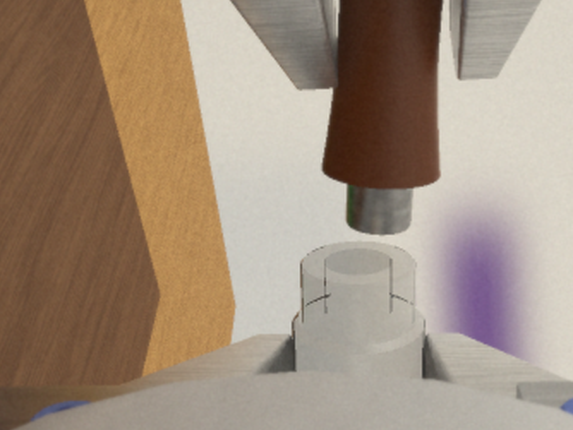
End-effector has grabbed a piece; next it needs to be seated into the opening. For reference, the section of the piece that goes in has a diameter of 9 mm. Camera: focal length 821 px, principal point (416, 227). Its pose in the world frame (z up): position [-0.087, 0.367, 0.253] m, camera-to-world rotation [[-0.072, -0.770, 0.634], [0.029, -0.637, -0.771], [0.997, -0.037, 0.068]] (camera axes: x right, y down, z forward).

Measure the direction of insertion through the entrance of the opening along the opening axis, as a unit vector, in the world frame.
[-0.50, -0.87, -0.02]

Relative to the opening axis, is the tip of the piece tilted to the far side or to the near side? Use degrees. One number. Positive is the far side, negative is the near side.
0

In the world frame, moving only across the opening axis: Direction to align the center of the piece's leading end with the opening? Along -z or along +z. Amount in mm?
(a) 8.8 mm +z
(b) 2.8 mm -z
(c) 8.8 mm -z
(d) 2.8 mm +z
b

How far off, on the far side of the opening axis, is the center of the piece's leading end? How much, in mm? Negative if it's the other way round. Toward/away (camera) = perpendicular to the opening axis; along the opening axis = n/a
-1.8

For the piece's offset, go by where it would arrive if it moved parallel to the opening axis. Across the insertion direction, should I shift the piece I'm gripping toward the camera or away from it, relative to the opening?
I should shift it away from the camera.

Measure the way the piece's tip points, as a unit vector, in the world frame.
[-0.49, -0.87, -0.08]

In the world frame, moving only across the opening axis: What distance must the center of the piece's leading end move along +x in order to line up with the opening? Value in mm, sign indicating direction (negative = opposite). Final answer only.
1.6

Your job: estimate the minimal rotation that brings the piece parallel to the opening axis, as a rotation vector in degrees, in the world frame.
[-3, 2, 0]

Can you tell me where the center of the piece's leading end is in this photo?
(378, 223)

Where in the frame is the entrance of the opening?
(358, 261)

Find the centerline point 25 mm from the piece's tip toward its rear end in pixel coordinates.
(388, 37)

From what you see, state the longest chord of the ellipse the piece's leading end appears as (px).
62 px

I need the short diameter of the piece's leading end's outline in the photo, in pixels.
22 px

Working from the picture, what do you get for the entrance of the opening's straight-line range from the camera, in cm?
11.6 cm

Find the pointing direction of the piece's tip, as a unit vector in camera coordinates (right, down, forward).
[-0.07, 0.93, 0.35]

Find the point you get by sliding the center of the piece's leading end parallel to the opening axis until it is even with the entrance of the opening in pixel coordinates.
(378, 266)
